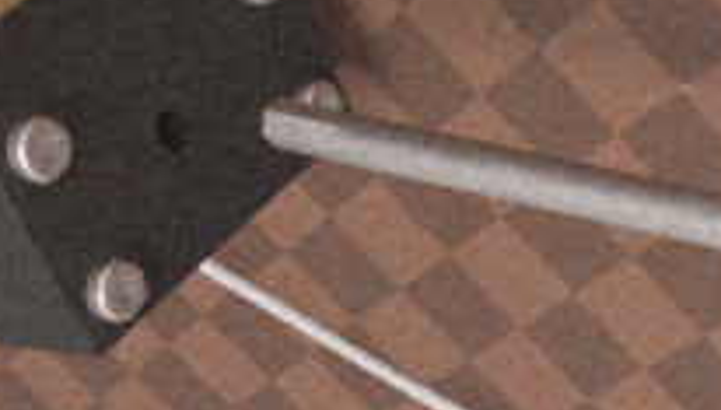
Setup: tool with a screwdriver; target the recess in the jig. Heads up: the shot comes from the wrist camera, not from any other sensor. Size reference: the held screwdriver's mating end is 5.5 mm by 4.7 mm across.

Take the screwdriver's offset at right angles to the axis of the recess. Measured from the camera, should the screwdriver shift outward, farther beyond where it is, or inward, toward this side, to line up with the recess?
Outward
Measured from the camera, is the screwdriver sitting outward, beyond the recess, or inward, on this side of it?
Inward
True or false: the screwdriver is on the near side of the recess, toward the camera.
True
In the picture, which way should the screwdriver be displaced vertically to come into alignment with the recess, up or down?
Down
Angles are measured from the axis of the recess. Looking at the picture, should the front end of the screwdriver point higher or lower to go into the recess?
lower
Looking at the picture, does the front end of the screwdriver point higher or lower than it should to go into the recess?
higher
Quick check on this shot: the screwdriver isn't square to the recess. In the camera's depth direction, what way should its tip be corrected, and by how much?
Away from the camera, 5°
